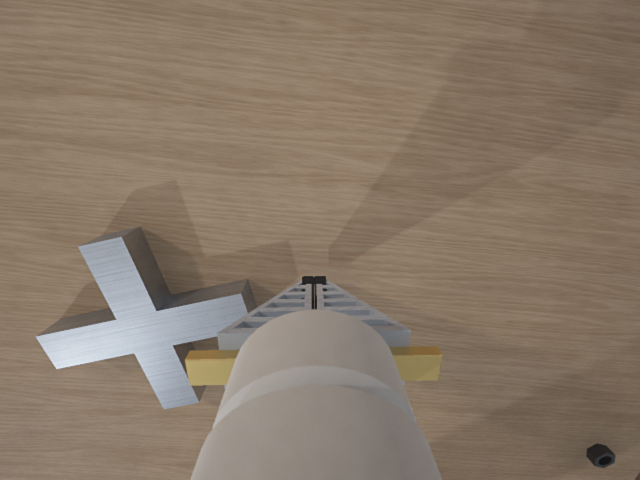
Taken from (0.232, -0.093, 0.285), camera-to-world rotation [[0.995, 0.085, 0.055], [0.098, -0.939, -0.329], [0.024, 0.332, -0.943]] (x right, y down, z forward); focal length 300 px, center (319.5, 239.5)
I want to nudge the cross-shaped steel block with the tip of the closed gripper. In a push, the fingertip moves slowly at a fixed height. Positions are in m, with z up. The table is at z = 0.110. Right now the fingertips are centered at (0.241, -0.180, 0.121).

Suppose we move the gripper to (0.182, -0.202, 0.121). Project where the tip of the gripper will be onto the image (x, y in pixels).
(216, 308)

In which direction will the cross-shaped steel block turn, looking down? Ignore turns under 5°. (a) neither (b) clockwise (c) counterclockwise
a

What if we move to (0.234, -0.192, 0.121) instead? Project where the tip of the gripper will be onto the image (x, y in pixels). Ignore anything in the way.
(301, 302)

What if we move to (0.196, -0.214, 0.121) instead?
(239, 326)

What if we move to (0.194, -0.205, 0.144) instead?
(226, 337)
